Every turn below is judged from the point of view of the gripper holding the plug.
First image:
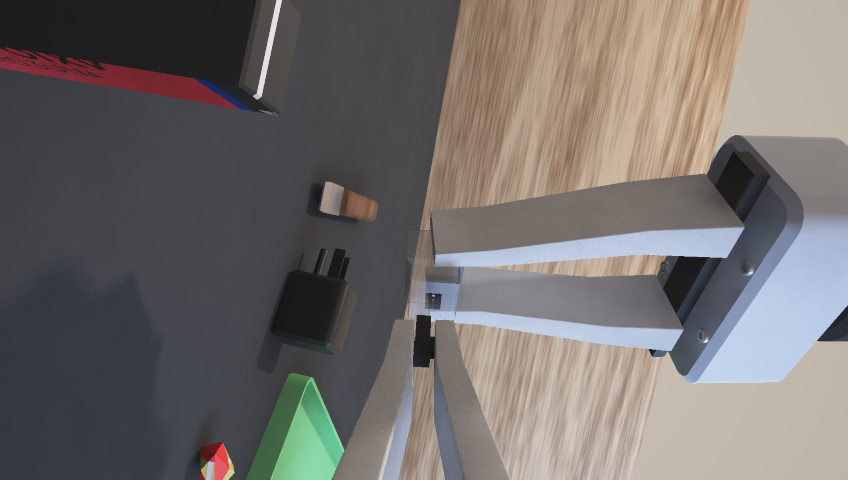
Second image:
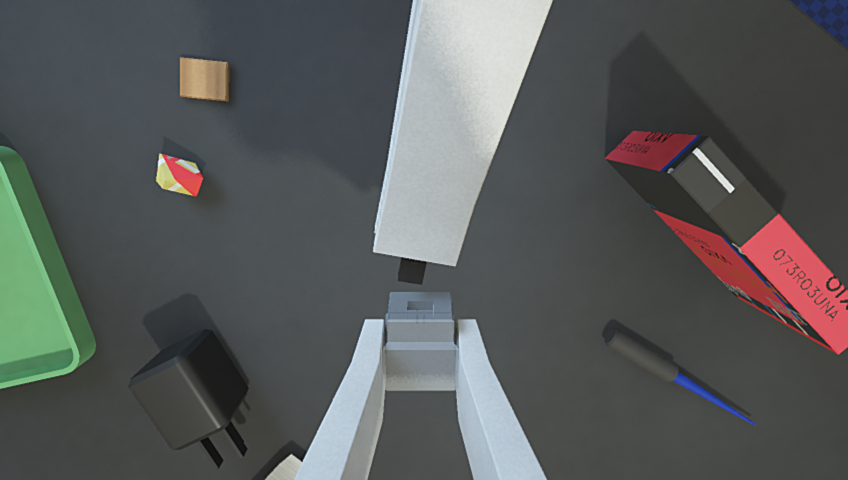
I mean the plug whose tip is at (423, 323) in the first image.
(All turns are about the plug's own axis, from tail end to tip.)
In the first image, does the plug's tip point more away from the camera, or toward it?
away
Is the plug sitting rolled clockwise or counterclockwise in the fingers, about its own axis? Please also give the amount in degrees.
clockwise, 2°
